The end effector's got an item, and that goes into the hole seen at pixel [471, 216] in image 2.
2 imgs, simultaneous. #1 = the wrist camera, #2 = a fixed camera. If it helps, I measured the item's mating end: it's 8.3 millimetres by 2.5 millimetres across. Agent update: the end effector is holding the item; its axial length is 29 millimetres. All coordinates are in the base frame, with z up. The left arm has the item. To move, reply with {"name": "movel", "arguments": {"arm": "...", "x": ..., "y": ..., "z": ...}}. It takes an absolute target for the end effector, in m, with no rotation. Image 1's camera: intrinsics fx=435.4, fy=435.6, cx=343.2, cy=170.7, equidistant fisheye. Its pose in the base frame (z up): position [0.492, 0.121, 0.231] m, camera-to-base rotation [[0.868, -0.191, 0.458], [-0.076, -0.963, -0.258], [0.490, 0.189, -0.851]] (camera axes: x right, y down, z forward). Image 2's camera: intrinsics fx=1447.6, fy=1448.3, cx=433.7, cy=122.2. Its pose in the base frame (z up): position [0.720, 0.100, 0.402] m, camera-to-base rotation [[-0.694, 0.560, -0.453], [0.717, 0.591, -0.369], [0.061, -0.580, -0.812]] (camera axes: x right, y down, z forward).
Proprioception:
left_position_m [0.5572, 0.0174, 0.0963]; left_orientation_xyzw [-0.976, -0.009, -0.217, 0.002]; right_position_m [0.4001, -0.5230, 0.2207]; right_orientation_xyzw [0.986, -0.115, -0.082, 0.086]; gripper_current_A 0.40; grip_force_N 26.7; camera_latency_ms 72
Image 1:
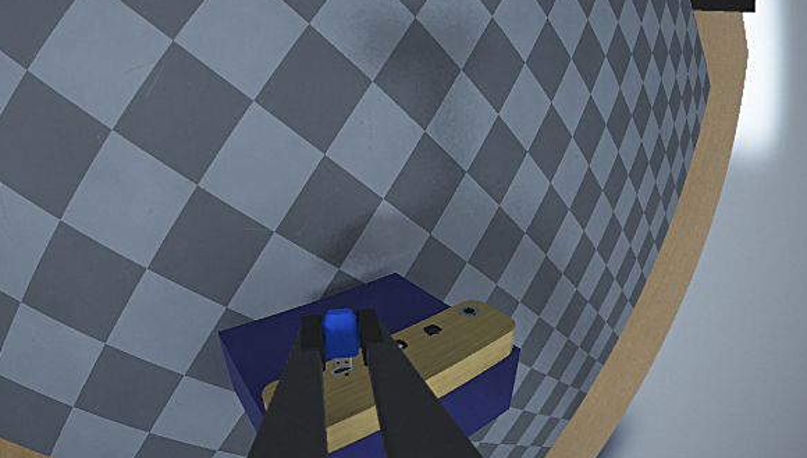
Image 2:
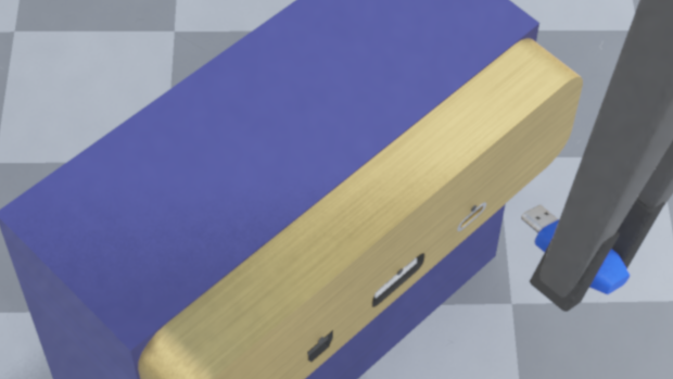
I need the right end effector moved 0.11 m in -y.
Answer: {"name": "movel", "arguments": {"arm": "right", "x": 0.4001, "y": -0.6330, "z": 0.2207}}
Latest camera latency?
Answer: 72 ms
